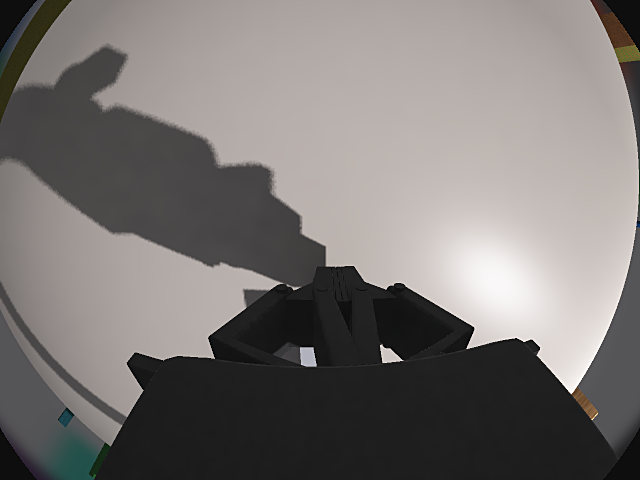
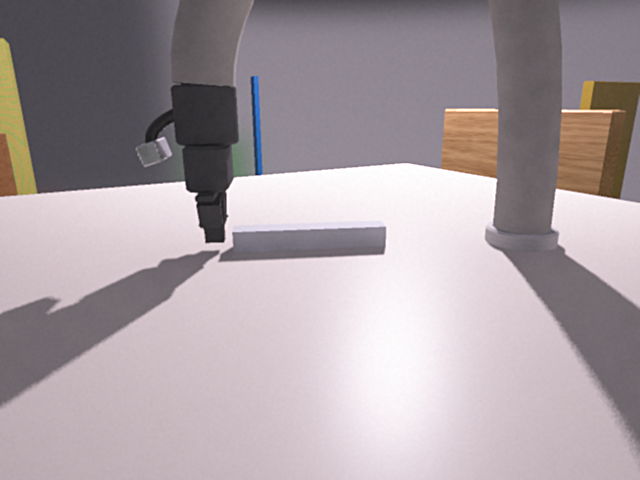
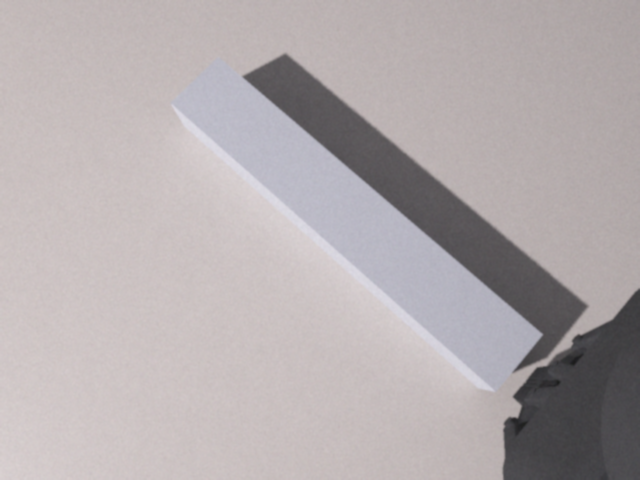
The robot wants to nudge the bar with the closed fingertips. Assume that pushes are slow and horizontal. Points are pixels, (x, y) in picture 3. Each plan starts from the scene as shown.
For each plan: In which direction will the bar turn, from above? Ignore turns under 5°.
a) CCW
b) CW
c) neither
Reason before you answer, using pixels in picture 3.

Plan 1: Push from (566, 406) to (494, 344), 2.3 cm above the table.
Center of mass: (346, 220)
The line of the push goes through the center of mass.
That leaves almost no lever to turn it.
Answer: c

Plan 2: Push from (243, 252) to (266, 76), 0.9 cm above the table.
Center of mass: (346, 220)
Looking along the push, its line passes 4.7 cm left of the center of mass.
Pushing on the left turns it clockwise.
Answer: b

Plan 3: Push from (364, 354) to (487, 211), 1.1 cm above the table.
Center of mass: (346, 220)
Looking along the push, its line passes 4.7 cm right of the center of mass.
Pushing on the right turns it counterclockwise.
Answer: a
